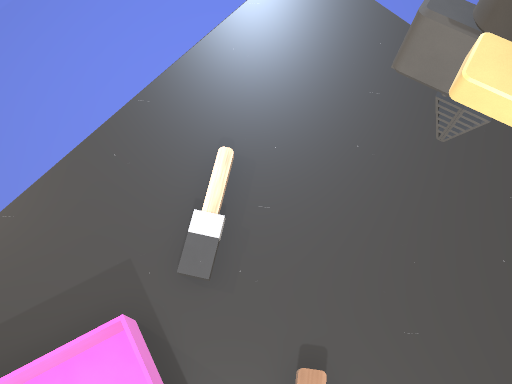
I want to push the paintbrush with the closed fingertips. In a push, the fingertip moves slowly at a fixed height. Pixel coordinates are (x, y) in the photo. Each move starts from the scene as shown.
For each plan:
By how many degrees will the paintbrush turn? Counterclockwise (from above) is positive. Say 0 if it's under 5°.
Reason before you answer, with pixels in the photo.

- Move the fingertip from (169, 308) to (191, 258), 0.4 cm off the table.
Center of mass: (209, 217)
The line of the push goes through the center of mass.
That leaves almost no lever to turn it.
Answer: 0

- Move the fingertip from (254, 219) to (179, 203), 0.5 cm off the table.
Center of mass: (209, 217)
Looking along the push, its line passes 0.9 cm right of the center of mass.
Pushing on the right turns it counterclockwise.
Answer: 36

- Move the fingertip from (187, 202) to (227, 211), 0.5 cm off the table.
Center of mass: (209, 217)
Looking along the push, its line passes 1.2 cm left of the center of mass.
Pushing on the left turns it clockwise.
Answer: -29

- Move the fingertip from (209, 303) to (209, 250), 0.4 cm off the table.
Center of mass: (209, 217)
The line of the push goes through the center of mass.
That leaves almost no lever to turn it.
Answer: 0

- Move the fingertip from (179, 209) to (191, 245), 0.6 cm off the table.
Center of mass: (209, 217)
Looking along the push, its line passes 2.8 cm right of the center of mass.
Pushing on the right turns it counterclockwise.
Answer: 11

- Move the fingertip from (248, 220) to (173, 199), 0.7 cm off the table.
Center of mass: (209, 217)
Looking along the push, its line passes 0.9 cm right of the center of mass.
Pushing on the right turns it counterclockwise.
Answer: 40

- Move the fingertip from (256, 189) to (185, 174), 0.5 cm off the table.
Center of mass: (209, 217)
Looking along the push, its line passes 4.4 cm right of the center of mass.
Pushing on the right turns it counterclockwise.
Answer: 35

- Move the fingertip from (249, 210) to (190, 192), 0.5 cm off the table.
Center of mass: (209, 217)
Looking along the push, its line passes 2.2 cm right of the center of mass.
Pushing on the right turns it counterclockwise.
Answer: 33
